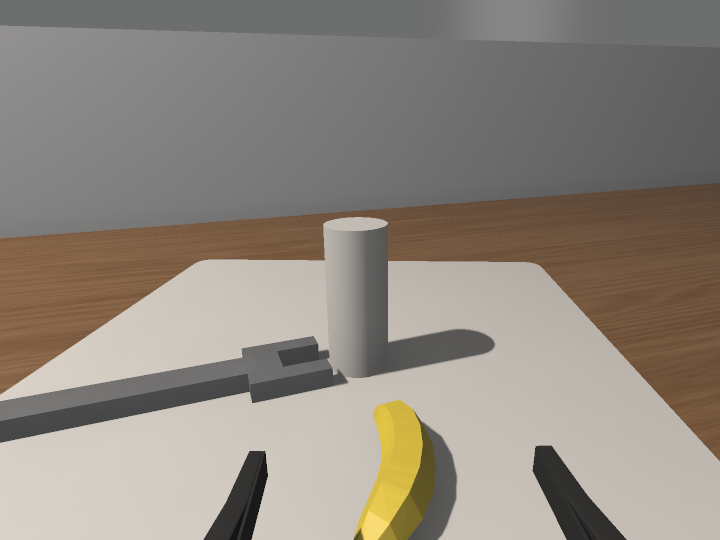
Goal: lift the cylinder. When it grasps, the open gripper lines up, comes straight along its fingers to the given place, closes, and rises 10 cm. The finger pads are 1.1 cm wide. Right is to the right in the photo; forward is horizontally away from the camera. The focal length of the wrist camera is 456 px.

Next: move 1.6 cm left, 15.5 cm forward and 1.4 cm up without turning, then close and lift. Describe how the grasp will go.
It's held firmly, and lifts cleanly.

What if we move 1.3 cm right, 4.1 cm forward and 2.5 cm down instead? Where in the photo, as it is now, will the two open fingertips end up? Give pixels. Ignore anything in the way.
[317, 444] and [524, 440]

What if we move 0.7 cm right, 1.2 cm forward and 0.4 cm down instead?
[291, 450] and [539, 446]

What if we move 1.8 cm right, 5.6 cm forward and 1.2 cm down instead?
[329, 399] and [527, 395]

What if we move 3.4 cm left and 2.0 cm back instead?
[145, 511] and [447, 505]

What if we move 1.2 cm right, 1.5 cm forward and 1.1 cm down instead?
[307, 457] and [548, 452]

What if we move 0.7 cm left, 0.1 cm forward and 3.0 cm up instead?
[239, 388] and [520, 382]

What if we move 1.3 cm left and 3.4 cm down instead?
[239, 538] and [490, 533]
